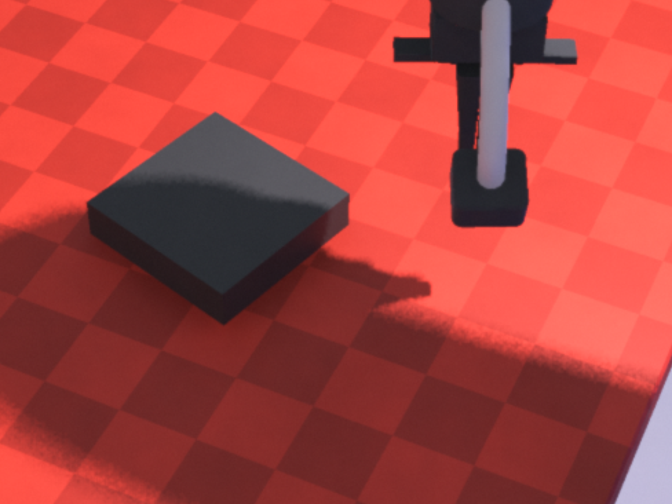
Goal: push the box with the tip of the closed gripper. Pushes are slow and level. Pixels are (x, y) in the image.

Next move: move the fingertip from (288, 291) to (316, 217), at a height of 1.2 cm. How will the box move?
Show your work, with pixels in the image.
In the image, it goes mostly up.
The center of mass is at (219, 213).
The push's line passes right of the center of mass.
Pushing up, right of the center of mass, turns it counterclockwise.
Answer: It slides, and turns counterclockwise by about 15° (seen from above).
